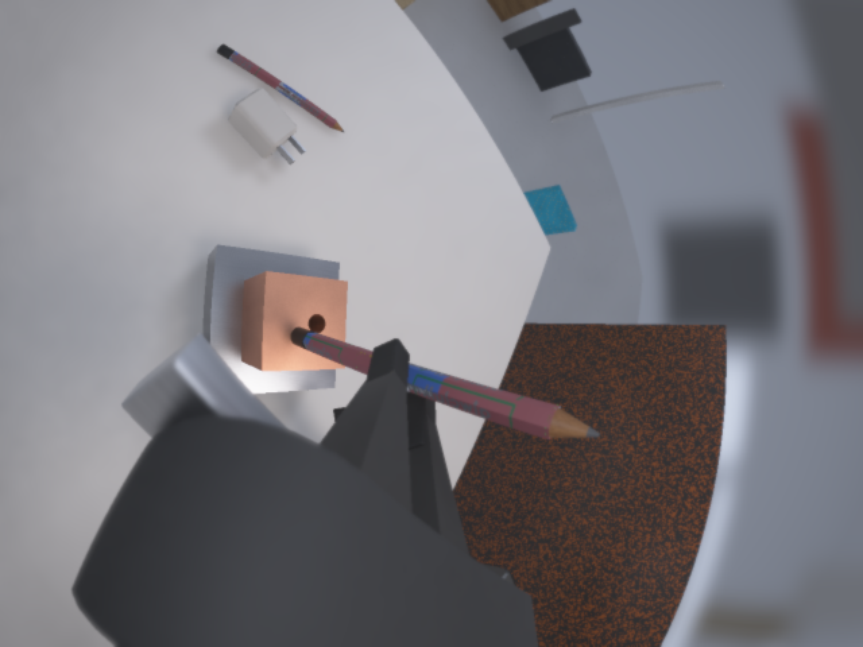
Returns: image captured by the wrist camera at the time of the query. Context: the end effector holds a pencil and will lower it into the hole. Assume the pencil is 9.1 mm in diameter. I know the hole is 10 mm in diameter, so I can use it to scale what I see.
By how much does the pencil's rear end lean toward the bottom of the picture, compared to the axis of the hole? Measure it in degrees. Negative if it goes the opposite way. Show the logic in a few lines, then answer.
Leading end at (297, 335)
50 mm back along its center line: (361, 359)
If it were straight, that would be at (350, 341)
The difference has a component of 18.6 px toward the bottom of the picture
At about 2.7 px/mm, that's 18.6 / 2.7 = 6.9 mm
Its rear end leans asin(6.9 / 50) = 8° that way, so its leading end points toward the top of the picture
Final answer: +8

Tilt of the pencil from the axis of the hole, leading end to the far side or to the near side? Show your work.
Leading end at (297, 335)
50 mm back along its center line: (361, 359)
If it were straight, that would be at (350, 341)
The difference has a component of 12.3 px to the far side
At about 2.25 px/mm, that's 12.3 / 2.25 = 5.5 mm
Its rear end leans asin(5.5 / 50) = 6° that way, so its leading end points to the near side
Final answer: near side

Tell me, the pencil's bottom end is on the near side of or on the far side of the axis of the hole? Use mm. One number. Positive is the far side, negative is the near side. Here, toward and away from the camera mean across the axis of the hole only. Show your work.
Leading end at (297, 335), hole at (317, 323)
Gap along the axis ≈ 2.3 mm
Pushed straight in, it lands at (295, 335)
Its miss has a component of 20.6 px to the near side
Scale that way ≈ 1.78 px/mm
Offset = 20.6 / 1.78 = 11.6 mm
Final answer: -11.6

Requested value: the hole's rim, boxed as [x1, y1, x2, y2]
[308, 314, 325, 333]

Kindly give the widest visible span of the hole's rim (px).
20 px

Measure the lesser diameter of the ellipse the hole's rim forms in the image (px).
17 px

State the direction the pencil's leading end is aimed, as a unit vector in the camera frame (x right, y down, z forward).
[-0.77, -0.15, 0.62]

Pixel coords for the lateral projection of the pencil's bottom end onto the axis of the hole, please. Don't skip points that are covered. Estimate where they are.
(318, 323)
